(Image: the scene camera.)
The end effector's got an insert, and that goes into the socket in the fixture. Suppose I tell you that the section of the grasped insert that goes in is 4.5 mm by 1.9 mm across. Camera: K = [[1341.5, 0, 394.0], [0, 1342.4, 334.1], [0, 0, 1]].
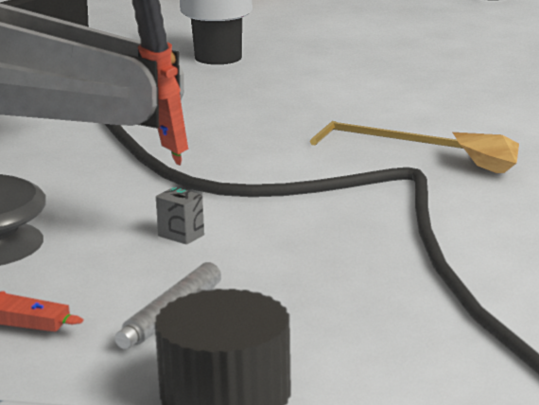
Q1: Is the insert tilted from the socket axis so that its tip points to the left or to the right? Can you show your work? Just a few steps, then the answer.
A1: Tip at (178, 164)
50 mm back along its center line: (148, 16)
If it were straight, that would be at (168, 5)
The difference has a component of 20.5 px to the left
At about 3.45 px/mm, that's 20.5 / 3.45 = 5.9 mm
Its top leans asin(5.9 / 50) = 7° that way, so its tip points to the right
Answer: right
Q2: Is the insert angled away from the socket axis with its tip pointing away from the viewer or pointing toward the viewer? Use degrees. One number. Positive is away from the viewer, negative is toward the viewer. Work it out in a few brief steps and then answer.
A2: If it were straight, the insert would be seen about 68° from end-on
It's seen about 60° from end-on
Its top leans 68 - 60 = 8° toward the viewer, so its tip points away from the viewer
Answer: 8
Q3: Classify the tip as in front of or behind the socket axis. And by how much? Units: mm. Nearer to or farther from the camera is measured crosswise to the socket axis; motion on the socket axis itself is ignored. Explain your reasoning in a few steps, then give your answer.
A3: Tip at (178, 164), socket at (179, 195)
Gap along the axis ≈ 11.5 mm
Pushed straight in, it lands at (180, 198)
Its miss has a component of 2.3 px toward the viewer
Scale that way ≈ 1.23 px/mm
Offset = 2.3 / 1.23 = 1.9 mm
Answer: 1.9 mm in front
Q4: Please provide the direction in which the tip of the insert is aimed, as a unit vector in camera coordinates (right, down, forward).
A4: [0.07, 0.78, 0.62]
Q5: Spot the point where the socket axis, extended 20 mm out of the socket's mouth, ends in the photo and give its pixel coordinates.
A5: (175, 136)
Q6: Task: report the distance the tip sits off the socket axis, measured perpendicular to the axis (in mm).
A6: 1.9
